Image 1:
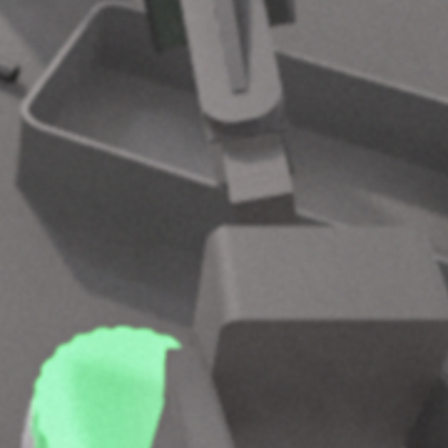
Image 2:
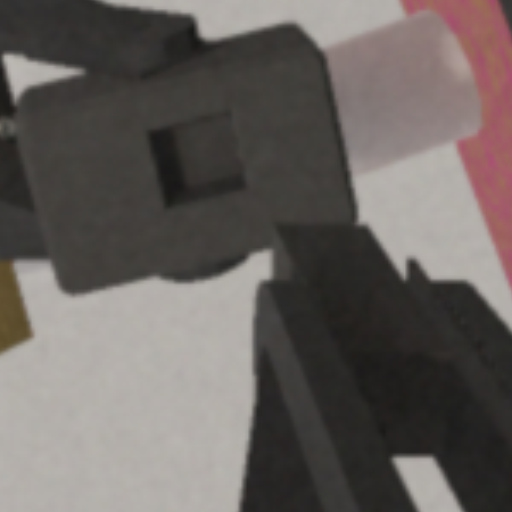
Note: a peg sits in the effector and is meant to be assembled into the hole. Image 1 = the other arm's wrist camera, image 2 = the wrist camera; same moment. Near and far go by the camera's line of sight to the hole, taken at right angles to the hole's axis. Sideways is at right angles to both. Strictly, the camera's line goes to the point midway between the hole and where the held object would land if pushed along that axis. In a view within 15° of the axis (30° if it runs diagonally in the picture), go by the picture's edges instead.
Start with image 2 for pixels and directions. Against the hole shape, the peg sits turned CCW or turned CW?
CW
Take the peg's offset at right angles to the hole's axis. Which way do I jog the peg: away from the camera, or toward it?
toward
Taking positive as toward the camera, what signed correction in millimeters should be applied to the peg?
+6.2 mm
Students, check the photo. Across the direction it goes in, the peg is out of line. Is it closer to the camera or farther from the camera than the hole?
Farther
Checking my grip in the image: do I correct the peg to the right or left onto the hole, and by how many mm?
Left, 8.4 mm
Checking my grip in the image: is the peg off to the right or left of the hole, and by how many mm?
Right, 8.4 mm
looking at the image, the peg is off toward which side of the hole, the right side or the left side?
the right side
